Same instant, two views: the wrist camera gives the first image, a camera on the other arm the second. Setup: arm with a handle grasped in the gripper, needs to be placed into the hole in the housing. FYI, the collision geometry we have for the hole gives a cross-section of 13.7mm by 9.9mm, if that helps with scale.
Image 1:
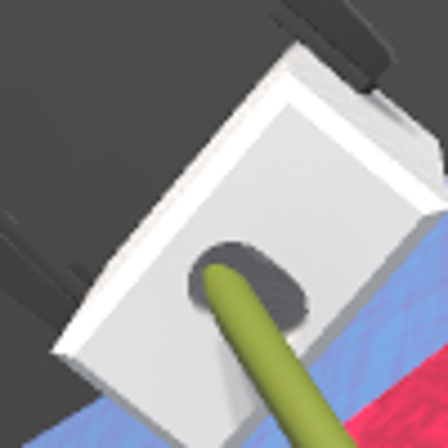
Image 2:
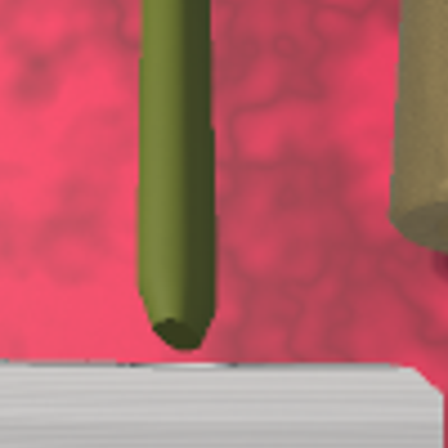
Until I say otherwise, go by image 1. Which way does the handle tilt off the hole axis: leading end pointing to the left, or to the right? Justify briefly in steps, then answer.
Leading end at (217, 281)
20 mm back along its center line: (293, 400)
If it were straight, that would be at (195, 340)
The difference has a component of 112.9 px to the right
At about 10.67 px/mm, that's 112.9 / 10.67 = 10.6 mm
Its back end leans asin(10.6 / 20) = 32° that way, so its leading end points to the left
=> Left
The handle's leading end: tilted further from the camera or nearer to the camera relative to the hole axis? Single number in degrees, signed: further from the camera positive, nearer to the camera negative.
-13
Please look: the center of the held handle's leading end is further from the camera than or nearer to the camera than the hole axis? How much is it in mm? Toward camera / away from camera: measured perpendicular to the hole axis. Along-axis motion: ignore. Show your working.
Image 1: leading end at (217, 281), hole at (247, 298)
Image 2: leading end at (177, 335), hole at (177, 365)
Let g be the gap along the axis, d the offset away from image 1's camera, and s the offset to the right in image 1
s ≈ -3.5 mm
In image 1 it looks -0.7 mm out along the axis: 0.29 g + 0.96 d + 0.03 s = -0.7
In image 2 it looks 2.4 mm out along the axis: 1.0 g + 0.01 d + 0.03 s = 2.4
Solving: g = 2.5 mm, d = -1.4 mm
=> 1.4 mm nearer
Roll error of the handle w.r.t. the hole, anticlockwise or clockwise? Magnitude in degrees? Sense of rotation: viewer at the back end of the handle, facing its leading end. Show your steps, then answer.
Across its leading end, its midline runs from (205, 287) to (229, 276)
Matched to the hole, that would run from (209, 291) to (225, 272)
So it's rolled about 32° clockwise
=> 32 deg clockwise
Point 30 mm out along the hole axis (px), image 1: (219, 393)
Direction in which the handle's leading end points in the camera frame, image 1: [-0.49, -0.42, 0.77]
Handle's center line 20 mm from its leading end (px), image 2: (177, 145)
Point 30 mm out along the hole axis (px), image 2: (181, 5)
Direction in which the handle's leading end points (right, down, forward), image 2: [0.00, 0.70, -0.72]
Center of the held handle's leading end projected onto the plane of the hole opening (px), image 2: (177, 366)
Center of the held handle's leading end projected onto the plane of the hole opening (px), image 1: (220, 275)
